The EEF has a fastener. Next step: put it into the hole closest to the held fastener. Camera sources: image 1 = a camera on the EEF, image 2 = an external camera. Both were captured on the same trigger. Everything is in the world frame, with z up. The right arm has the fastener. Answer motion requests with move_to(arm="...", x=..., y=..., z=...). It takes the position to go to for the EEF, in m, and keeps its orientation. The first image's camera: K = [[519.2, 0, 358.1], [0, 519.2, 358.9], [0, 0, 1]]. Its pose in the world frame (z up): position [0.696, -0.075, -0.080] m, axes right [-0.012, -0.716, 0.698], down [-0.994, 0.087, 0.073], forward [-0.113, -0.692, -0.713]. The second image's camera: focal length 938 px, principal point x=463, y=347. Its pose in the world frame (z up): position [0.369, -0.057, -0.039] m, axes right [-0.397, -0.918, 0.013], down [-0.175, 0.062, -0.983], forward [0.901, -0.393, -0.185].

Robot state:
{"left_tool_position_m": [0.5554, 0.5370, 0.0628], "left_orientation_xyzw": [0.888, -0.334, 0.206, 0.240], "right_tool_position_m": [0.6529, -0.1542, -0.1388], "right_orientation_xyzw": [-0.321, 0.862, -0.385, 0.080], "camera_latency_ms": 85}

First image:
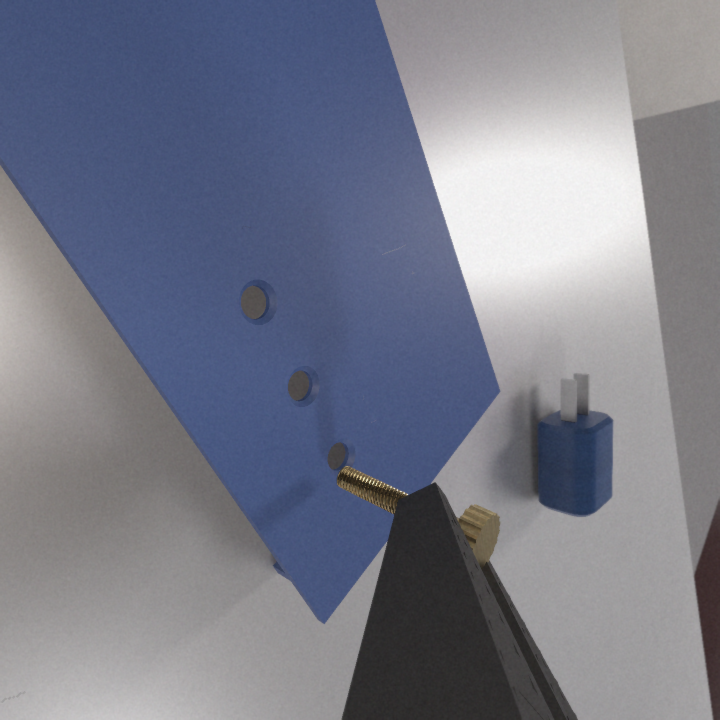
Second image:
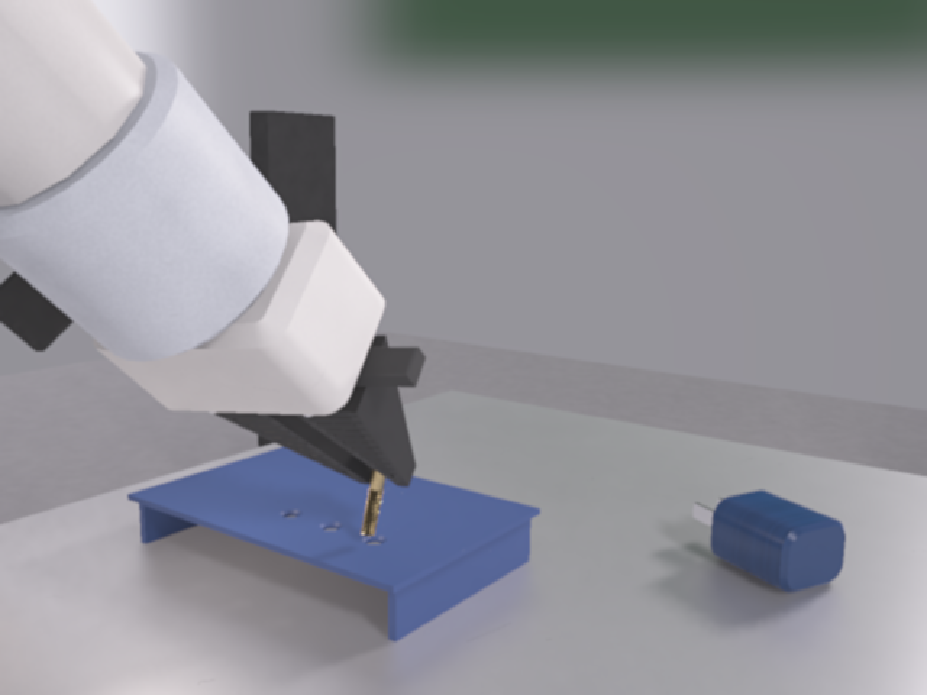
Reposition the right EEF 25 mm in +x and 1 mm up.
move_to(arm="right", x=0.6779, y=-0.1542, z=-0.1378)

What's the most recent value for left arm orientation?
[0.888, -0.334, 0.206, 0.240]

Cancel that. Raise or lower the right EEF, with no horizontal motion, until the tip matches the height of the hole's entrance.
move_to(arm="right", x=0.6529, y=-0.1542, z=-0.1427)
